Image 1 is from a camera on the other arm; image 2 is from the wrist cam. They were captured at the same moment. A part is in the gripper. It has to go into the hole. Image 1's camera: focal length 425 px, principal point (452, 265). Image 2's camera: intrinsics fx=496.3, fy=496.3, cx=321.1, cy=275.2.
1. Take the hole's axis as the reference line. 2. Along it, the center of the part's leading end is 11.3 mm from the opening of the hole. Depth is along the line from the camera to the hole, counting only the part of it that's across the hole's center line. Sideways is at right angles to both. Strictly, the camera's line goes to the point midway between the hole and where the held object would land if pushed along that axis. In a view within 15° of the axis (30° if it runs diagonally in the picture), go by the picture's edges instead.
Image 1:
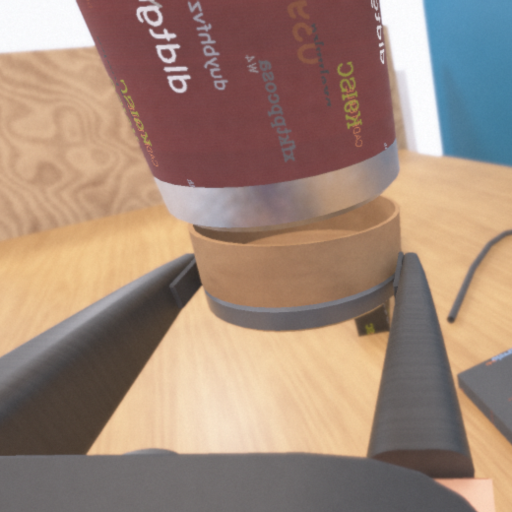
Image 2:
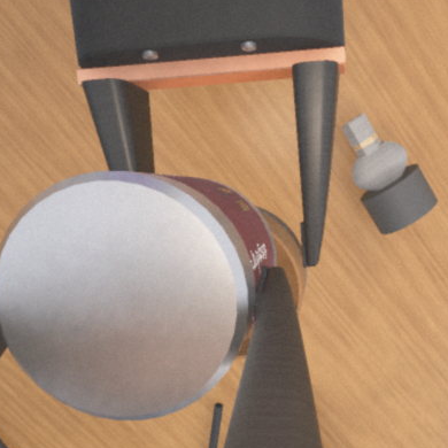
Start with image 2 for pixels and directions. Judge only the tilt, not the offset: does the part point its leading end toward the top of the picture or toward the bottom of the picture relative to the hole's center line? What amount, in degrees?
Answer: down, 9°

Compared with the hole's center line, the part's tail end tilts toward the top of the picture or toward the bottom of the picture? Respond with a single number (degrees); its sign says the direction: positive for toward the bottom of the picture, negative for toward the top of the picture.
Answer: -9

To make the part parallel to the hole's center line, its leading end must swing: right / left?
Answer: right

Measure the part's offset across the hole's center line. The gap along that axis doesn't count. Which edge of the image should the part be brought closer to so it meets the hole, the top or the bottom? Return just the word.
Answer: bottom

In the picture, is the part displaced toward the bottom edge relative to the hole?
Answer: No
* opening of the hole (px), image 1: (300, 211)
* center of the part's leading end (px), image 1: (292, 185)
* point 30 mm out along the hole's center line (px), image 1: (284, 101)
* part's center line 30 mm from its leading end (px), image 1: (256, 50)
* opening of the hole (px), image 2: (225, 290)
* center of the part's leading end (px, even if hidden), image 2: (198, 258)
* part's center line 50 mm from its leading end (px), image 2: (146, 287)
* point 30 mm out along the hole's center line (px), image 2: (202, 323)
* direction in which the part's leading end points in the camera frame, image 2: [0.00, -0.17, 0.99]
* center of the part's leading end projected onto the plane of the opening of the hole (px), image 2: (207, 249)
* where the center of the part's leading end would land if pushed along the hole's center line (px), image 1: (298, 228)

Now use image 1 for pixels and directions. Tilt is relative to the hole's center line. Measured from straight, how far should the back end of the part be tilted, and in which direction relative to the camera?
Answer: 7°, away from the camera

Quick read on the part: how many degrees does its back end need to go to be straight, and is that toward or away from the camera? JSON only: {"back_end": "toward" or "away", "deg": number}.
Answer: {"back_end": "away", "deg": 7}
